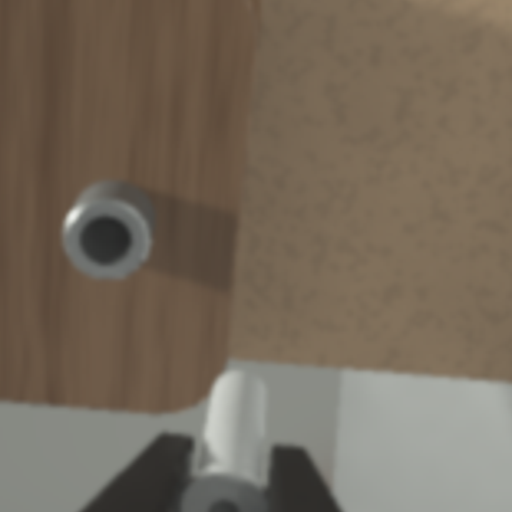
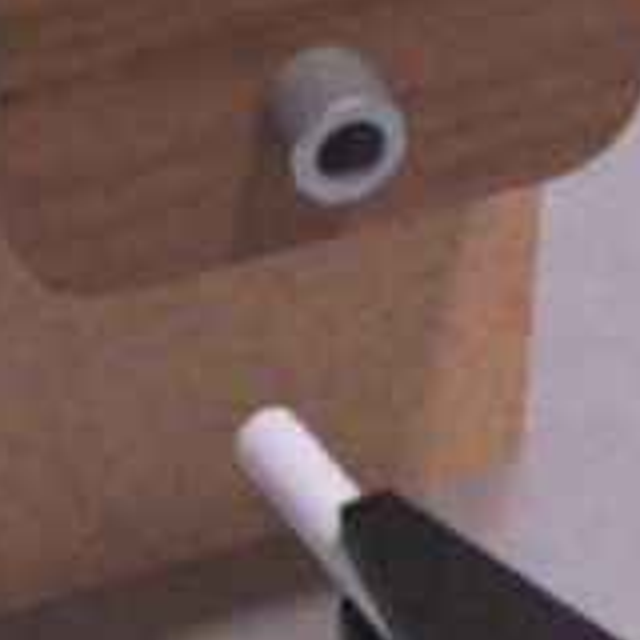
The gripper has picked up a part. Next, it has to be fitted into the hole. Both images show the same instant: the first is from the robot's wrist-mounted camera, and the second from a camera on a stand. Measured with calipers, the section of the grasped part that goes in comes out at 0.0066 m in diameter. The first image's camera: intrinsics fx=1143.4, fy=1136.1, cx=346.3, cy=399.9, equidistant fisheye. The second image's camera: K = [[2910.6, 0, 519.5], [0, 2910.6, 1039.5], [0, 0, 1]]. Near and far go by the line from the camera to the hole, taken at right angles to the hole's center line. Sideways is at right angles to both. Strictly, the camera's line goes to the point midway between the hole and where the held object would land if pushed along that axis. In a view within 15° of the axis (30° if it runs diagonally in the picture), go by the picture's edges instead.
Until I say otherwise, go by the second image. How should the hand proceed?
Swing the part's back end 8 degrees to the left, pivoting on its tip. Move the part 20.5 mm to the right and 11.5 mm toward the viewer. Then push it straight in.
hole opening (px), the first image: (106, 241)
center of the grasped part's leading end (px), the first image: (239, 395)
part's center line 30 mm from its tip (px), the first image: (225, 502)
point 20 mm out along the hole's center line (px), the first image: (82, 303)
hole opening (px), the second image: (351, 153)
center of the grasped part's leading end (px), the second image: (265, 438)
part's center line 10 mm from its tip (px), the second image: (320, 502)
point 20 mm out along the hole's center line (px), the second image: (441, 291)
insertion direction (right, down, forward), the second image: [-0.43, -0.76, 0.49]
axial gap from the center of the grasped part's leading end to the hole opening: 12.8 mm
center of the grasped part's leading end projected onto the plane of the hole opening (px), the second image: (214, 349)
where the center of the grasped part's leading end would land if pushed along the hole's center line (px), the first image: (242, 349)
